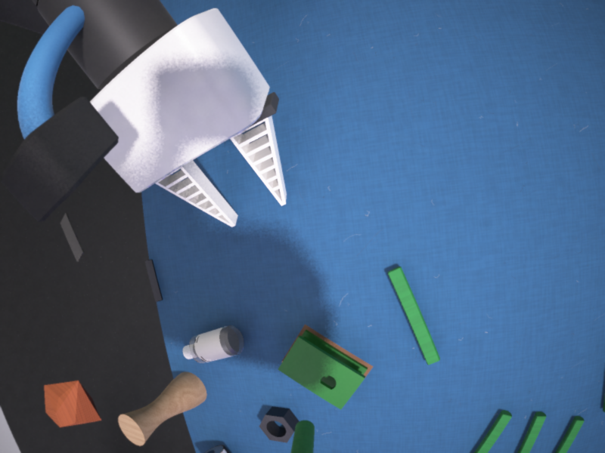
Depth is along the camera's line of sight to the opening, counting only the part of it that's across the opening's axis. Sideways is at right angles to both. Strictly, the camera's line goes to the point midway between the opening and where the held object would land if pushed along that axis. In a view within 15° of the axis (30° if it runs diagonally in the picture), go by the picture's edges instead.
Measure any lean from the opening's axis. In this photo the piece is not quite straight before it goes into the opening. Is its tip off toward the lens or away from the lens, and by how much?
Away from the lens, 10°
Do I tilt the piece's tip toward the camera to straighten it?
Yes.
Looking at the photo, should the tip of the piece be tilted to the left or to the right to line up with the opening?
To the right.
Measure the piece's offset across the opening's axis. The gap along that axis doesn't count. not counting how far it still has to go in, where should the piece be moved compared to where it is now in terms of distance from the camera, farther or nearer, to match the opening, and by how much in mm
farther, 2.9 mm
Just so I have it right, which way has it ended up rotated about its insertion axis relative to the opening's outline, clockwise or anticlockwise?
Anticlockwise
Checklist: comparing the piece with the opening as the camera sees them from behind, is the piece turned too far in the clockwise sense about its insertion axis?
No
